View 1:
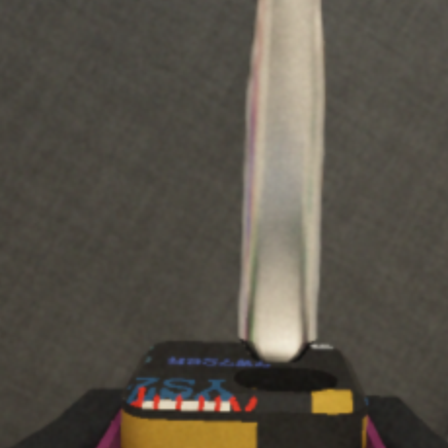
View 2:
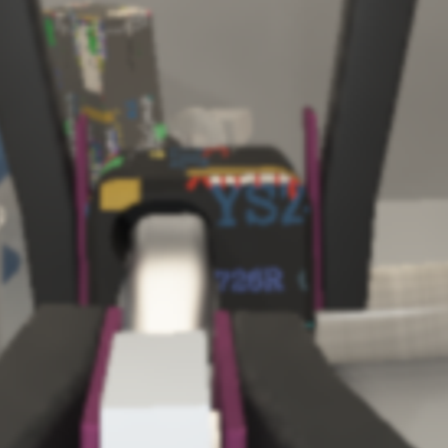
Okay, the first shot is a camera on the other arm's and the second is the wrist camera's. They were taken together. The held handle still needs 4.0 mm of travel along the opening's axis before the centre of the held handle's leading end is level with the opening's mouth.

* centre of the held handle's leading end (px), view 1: [275, 357]
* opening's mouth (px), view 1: [285, 378]
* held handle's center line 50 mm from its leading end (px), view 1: [286, 70]
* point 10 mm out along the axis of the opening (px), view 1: [288, 323]
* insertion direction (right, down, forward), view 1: [-0.04, 1.00, 0.07]
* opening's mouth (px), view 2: [161, 235]
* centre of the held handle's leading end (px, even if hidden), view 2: [171, 234]
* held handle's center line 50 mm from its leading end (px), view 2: [168, 314]
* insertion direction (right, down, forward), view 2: [-0.01, -0.01, 1.00]
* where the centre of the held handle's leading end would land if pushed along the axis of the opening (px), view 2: [171, 230]
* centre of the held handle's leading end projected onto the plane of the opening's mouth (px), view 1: [275, 380]
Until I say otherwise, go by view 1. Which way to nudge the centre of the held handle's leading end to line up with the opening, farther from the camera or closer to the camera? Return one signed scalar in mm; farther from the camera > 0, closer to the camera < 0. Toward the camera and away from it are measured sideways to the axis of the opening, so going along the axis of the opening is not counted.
1
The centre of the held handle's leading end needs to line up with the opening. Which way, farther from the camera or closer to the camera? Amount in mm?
farther, 1 mm
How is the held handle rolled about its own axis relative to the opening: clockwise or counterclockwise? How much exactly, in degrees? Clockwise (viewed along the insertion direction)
0.0°
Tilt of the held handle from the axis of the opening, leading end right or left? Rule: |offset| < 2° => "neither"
neither
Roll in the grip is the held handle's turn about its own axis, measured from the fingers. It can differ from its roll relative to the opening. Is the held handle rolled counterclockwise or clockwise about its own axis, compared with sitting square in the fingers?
counterclockwise
